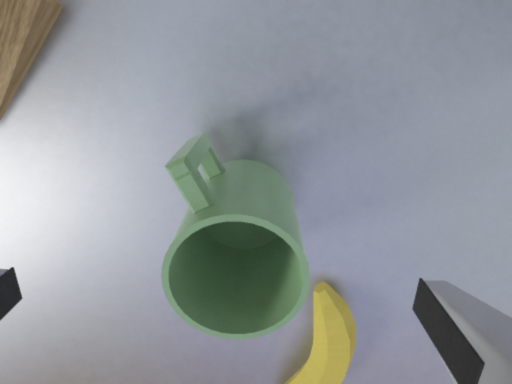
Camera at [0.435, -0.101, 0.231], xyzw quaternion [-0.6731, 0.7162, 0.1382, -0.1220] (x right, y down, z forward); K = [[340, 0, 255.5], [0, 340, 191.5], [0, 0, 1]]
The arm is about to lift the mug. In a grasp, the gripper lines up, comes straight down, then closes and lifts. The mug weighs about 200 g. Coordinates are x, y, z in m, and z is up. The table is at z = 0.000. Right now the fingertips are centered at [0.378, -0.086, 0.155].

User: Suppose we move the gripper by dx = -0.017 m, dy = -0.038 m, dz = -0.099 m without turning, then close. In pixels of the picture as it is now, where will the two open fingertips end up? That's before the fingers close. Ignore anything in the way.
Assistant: [213, 195] and [406, 200]

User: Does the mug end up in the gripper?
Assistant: No

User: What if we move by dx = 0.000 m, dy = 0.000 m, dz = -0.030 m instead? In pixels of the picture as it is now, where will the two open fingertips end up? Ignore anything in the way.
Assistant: [74, 230] and [378, 238]

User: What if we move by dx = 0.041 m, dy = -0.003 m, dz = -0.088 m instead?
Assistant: [121, 94] and [350, 100]

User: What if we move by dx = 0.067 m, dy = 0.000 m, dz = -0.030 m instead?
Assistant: [15, 19] and [394, 29]

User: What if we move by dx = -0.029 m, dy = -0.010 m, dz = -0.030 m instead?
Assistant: [119, 297] and [398, 304]
